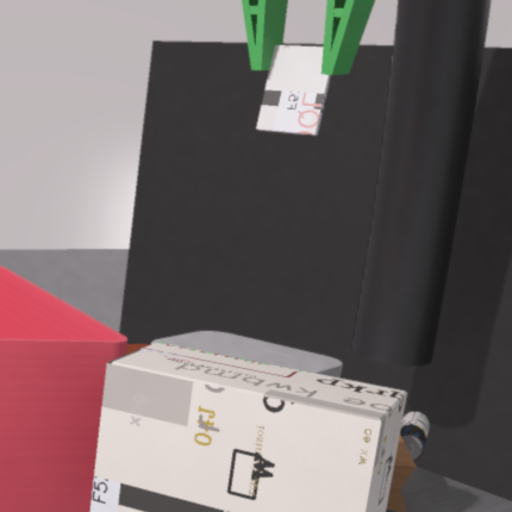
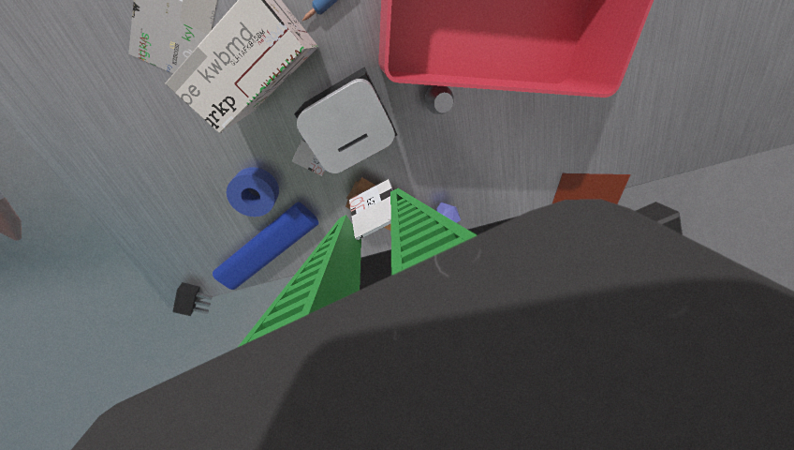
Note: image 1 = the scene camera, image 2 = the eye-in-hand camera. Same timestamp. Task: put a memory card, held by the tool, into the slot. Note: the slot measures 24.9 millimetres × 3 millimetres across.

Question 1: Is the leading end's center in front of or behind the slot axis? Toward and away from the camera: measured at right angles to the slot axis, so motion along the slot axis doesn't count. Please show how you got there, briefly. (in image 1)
Image 1: leading end at [286, 132], slot at [261, 349]
Image 2: leading end at [369, 190], slot at [352, 142]
Let g be the gap along the axis, d the offset away from image 1's camera, and s the offset to the right in image 1
s ≈ -2.5 mm
In image 1 it looks 81.6 mm out along the axis: 0.98 g + 0.2 d = 81.6
In image 2 it looks 10.2 mm across the axis (right is positive): 0.87 d - 0.5 s = 10.2
Solving: g = 81.2 mm, d = 10.3 mm
Final answer: behind
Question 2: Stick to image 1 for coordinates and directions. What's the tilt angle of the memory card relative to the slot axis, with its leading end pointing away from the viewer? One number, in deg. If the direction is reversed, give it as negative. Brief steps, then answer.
If it were straight, the memory card would be seen about 90° from end-on
It's seen about 100° from end-on
Its tail end leans 100 - 90 = 10° away from the viewer, so its leading end points toward the viewer
Final answer: -10
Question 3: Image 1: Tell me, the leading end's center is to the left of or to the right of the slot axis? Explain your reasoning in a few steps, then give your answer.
Leading end at [286, 132], slot at [261, 349]
Gap along the axis ≈ 81.2 mm
Pushed straight in, it lands at [255, 343]
Its miss has a component of 6.7 px to the left
Scale that way ≈ 2.64 px/mm
Offset = 6.7 / 2.64 = 2.5 mm
Final answer: left
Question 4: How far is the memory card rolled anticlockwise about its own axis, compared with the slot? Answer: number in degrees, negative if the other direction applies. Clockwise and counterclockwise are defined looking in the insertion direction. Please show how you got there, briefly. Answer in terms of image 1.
Across its leading end, its midline runs from [257, 129] to [315, 135]
Matched to the slot, that would run from [257, 129] to [315, 135]
So it's rolled about 0°
Final answer: 0
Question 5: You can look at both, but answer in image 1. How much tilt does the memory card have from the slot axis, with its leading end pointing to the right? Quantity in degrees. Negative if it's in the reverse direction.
-4
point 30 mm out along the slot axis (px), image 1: [272, 271]
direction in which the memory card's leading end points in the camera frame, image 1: [-0.21, 0.98, 0.08]
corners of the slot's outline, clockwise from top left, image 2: [337, 149], [366, 133], [368, 136], [339, 152]
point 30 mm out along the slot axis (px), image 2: [352, 155]
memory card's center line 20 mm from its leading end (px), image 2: [374, 212]
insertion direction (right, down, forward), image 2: [-0.10, -0.50, 0.86]
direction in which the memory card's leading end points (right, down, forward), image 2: [-0.19, -0.63, 0.75]
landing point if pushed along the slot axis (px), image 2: [366, 147]
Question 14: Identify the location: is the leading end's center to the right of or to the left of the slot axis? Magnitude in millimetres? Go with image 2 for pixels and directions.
9.9 mm right
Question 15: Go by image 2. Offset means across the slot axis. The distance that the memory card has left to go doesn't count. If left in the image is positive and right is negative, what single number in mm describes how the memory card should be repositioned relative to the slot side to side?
+9.9 mm
